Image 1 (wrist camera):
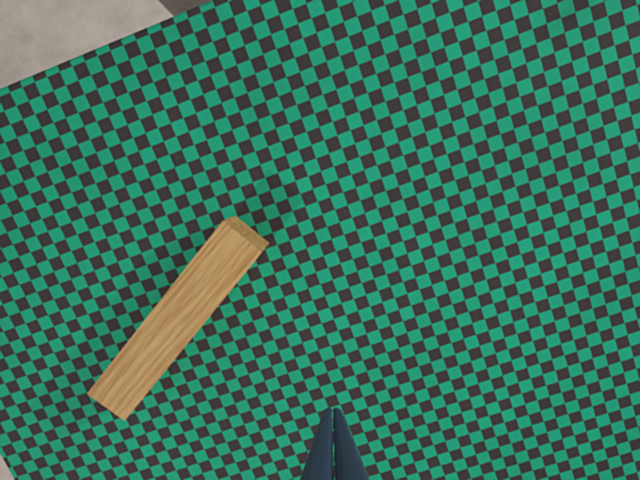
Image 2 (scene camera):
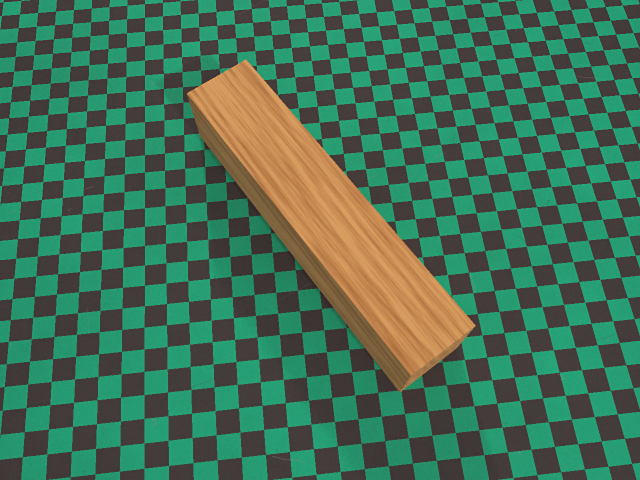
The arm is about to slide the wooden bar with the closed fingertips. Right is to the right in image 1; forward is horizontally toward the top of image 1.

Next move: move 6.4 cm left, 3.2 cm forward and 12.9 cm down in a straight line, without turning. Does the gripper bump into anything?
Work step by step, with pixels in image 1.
Path of the gripper's tip: (332, 413) to (221, 234)
Height above the table: 15.1 cm to 2.1 cm
After 13.7 cm, a finger hits the wooden bar at (227, 237).
Answer: Yes
